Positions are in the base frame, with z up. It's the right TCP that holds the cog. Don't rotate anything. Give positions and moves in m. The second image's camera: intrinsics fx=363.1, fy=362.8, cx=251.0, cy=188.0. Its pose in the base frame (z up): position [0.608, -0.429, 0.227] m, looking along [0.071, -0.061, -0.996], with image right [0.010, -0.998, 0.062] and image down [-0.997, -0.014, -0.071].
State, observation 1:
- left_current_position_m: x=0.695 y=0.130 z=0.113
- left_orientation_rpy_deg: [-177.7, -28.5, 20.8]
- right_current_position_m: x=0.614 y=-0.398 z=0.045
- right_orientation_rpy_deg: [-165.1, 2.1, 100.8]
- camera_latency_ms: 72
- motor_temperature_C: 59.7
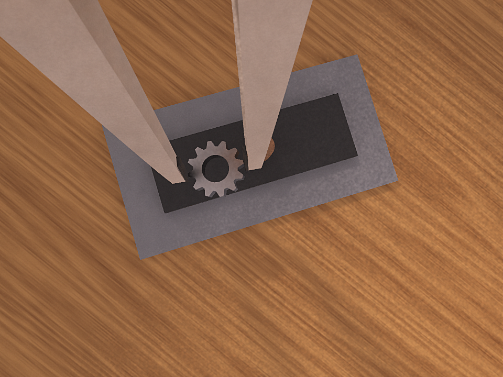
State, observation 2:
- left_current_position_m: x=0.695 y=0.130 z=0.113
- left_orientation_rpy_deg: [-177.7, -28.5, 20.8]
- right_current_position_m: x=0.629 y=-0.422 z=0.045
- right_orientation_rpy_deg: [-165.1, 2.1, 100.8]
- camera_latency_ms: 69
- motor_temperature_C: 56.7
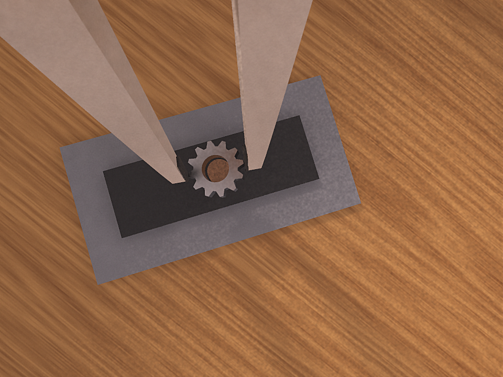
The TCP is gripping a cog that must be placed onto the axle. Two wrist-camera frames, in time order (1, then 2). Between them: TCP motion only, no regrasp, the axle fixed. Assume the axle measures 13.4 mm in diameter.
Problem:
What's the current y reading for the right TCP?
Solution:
-0.422
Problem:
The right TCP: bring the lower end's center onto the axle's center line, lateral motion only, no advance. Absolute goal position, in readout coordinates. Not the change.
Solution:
x=0.630 y=-0.422 z=0.045
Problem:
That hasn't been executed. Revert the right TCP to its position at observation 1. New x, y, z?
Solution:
x=0.614 y=-0.398 z=0.045
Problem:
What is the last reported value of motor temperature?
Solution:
56.7 C
